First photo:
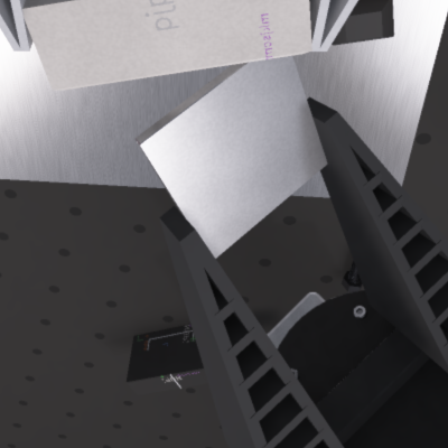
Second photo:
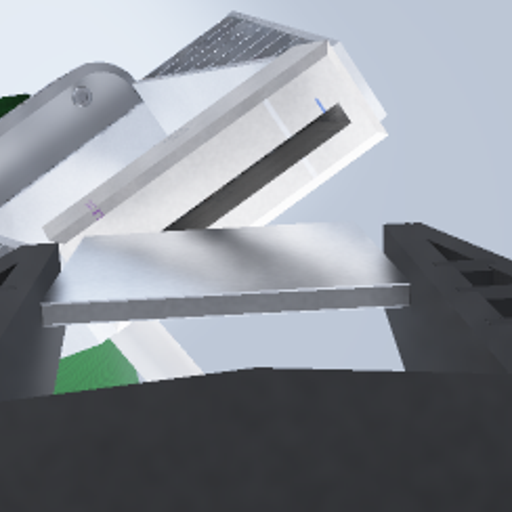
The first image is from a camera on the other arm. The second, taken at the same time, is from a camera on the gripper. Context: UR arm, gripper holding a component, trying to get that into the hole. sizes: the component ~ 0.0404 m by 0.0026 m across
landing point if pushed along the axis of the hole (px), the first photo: (207, 60)
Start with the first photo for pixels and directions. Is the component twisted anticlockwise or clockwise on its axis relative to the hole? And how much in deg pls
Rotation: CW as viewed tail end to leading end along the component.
clockwise, 31°
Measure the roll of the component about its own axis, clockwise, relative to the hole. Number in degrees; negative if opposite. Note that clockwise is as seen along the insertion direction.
31
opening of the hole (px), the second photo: (238, 190)
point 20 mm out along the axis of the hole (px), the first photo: (188, 125)
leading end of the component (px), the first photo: (211, 84)
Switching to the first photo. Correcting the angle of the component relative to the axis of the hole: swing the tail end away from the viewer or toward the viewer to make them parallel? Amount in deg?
toward, 3°
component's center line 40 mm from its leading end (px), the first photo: (260, 191)
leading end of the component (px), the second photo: (219, 236)
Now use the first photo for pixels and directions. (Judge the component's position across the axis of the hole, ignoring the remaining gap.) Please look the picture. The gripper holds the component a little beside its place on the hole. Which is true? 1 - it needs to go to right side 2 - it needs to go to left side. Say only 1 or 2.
2
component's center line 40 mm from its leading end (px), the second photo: (223, 290)
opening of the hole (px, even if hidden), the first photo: (172, 57)
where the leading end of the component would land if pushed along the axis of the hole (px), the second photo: (210, 231)
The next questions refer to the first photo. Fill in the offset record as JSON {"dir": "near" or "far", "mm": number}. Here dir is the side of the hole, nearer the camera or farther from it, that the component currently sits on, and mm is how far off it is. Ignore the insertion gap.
{"dir": "near", "mm": 3.4}
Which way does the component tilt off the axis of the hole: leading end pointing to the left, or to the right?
left
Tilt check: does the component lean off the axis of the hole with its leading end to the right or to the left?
left
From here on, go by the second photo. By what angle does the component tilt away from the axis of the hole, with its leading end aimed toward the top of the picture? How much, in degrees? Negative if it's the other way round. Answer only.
2
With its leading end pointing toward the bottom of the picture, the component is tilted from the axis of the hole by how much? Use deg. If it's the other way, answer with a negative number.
-2
